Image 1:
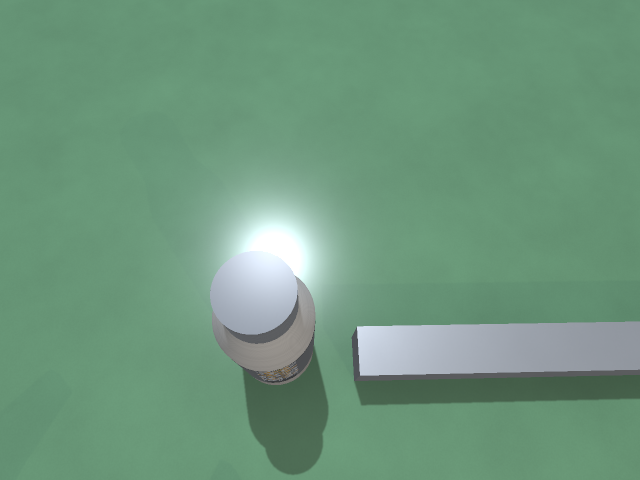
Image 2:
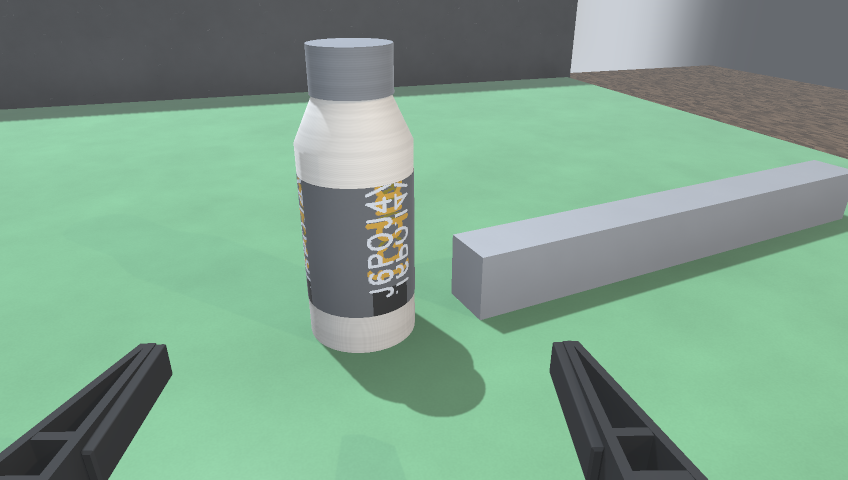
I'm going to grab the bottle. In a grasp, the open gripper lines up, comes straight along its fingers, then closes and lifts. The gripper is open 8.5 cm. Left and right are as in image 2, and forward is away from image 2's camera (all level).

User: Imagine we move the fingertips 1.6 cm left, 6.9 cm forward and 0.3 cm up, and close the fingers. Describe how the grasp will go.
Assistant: A finger catches its edge, and pushes it aside.

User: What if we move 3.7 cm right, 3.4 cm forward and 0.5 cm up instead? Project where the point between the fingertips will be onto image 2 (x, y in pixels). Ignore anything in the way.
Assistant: (507, 268)

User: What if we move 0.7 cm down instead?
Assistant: (362, 383)

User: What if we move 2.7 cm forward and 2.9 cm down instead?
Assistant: (374, 384)

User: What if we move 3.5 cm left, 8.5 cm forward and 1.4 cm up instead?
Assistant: (283, 175)

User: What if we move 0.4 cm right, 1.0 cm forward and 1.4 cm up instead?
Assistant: (379, 281)
